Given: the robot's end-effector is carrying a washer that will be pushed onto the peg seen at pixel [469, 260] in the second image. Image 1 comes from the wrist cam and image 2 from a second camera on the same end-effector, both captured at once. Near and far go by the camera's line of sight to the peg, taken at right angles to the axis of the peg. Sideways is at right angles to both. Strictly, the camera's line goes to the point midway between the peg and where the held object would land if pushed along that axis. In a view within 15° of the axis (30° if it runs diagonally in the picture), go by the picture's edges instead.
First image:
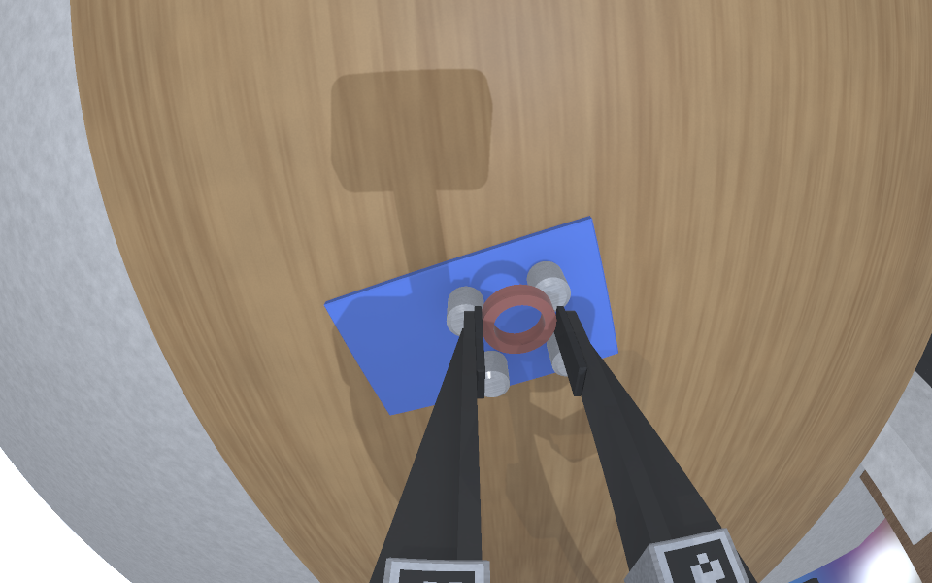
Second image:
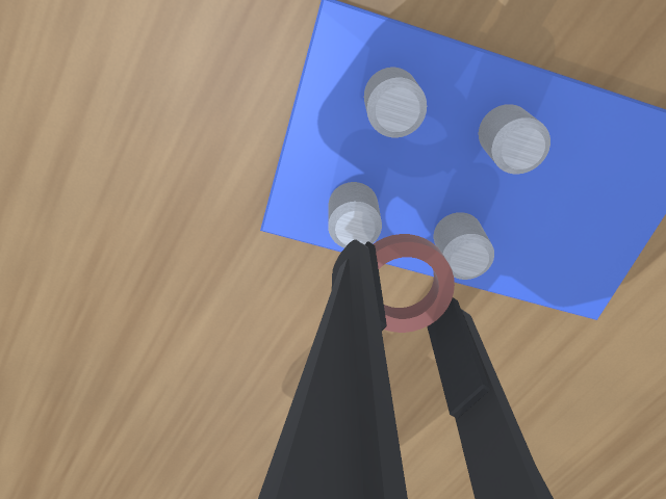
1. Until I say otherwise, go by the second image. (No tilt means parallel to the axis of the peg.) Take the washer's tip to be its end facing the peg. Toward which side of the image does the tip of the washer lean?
Left
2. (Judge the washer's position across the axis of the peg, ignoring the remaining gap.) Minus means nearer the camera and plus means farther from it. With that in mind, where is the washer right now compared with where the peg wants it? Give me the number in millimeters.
-9 mm
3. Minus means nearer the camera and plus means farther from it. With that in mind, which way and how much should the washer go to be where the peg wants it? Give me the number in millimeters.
+9 mm
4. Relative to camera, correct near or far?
Far
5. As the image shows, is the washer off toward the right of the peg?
No
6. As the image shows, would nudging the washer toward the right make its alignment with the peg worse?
No
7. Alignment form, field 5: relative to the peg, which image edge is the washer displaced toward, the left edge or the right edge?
Left edge
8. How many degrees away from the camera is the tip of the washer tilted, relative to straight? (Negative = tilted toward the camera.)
6°
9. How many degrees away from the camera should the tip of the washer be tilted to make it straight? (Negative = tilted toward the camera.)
-6°
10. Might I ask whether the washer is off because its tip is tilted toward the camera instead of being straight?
No
